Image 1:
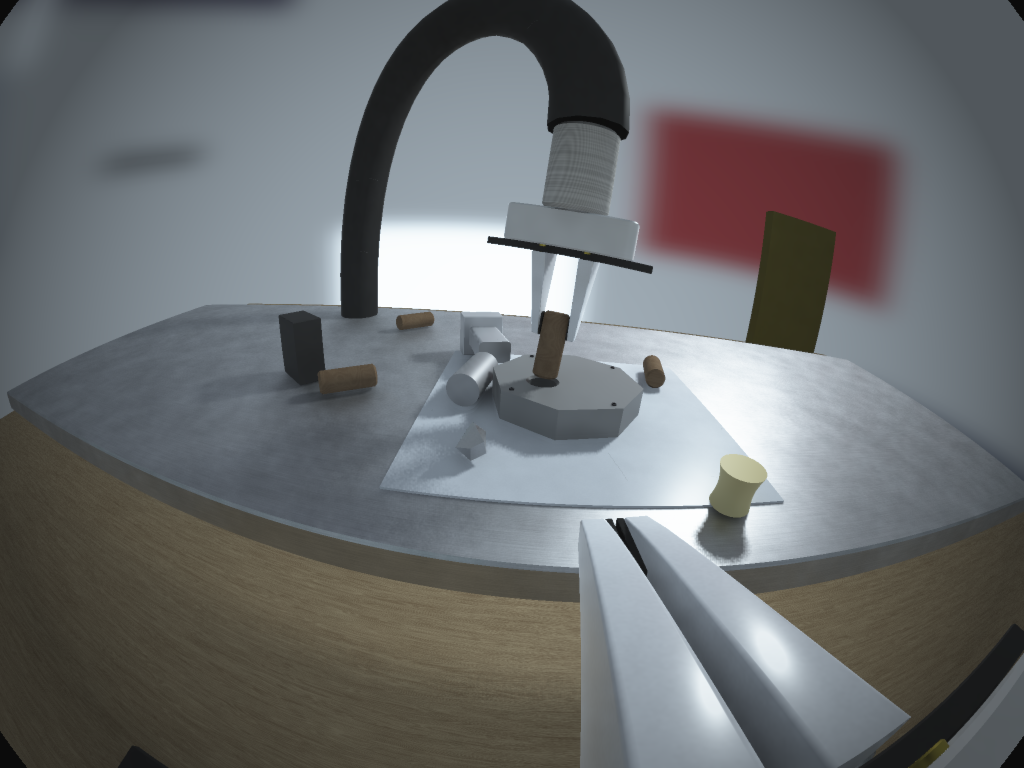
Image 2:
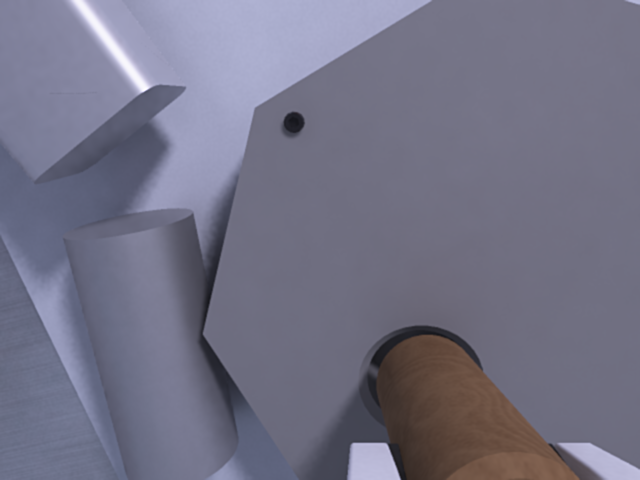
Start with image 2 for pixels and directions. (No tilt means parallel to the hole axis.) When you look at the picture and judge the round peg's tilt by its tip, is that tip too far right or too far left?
The tip is too far left.
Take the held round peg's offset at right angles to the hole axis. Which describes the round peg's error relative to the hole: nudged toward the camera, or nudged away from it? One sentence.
It's nudged toward the camera.
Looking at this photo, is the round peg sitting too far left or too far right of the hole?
It's sitting too far right.
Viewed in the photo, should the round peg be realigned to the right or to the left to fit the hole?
Left
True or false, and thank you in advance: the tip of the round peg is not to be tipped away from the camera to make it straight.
True
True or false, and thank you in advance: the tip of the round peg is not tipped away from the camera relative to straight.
False
